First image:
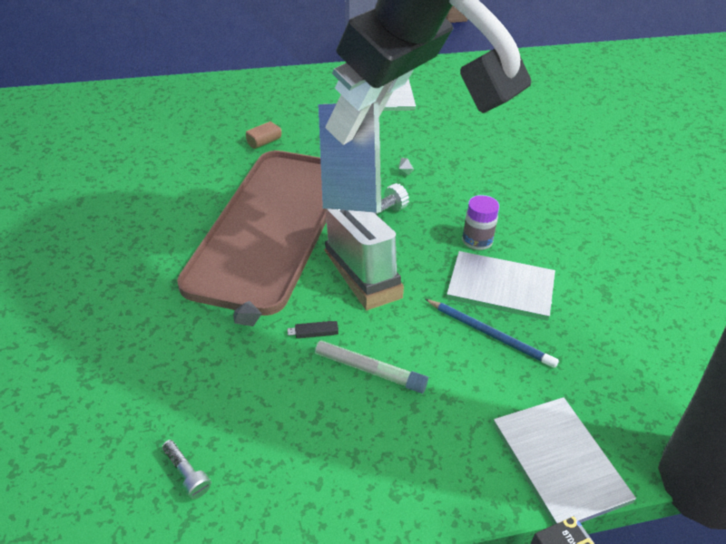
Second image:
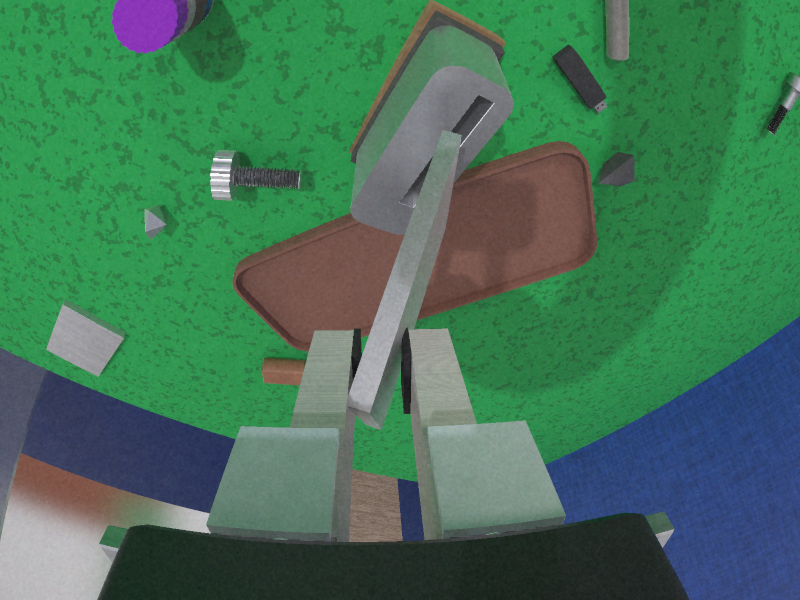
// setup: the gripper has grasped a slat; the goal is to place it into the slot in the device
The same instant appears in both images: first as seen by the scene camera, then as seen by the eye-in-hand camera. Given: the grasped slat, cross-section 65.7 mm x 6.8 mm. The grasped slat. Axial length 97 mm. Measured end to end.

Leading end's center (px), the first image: (351, 210)
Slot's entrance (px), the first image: (356, 223)
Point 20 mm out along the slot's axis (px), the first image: (355, 204)
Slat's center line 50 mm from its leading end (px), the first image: (349, 156)
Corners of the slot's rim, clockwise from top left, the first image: (338, 210), (345, 208), (376, 238), (369, 240)
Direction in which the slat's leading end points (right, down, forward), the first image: [0.03, 0.97, 0.22]
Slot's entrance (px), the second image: (442, 156)
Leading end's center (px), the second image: (444, 186)
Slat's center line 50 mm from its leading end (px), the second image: (408, 294)
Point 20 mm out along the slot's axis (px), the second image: (445, 187)
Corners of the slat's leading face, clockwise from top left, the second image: (443, 129), (461, 134), (445, 228), (431, 224)
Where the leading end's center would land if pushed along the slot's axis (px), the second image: (442, 166)
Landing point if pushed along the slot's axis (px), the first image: (352, 222)
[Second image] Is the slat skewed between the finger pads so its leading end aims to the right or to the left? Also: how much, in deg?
Right, 19°
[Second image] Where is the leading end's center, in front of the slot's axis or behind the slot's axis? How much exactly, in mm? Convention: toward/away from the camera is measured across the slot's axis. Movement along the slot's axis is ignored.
Behind, 5.3 mm
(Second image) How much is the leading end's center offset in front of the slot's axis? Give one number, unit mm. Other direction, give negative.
-5.3
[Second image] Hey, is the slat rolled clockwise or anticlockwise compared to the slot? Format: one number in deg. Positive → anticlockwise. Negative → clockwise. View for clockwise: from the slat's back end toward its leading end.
25
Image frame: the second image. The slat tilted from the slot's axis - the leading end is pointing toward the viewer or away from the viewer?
Toward
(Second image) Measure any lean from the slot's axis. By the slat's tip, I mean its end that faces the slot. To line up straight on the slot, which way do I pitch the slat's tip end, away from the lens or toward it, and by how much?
Away from the lens, 9°
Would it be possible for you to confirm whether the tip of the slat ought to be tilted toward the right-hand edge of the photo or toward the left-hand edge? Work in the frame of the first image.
It ought to be tilted toward the right-hand edge.
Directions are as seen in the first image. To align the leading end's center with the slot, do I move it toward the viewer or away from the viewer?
Toward
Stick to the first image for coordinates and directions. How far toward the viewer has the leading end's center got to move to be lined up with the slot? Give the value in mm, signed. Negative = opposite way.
3.0
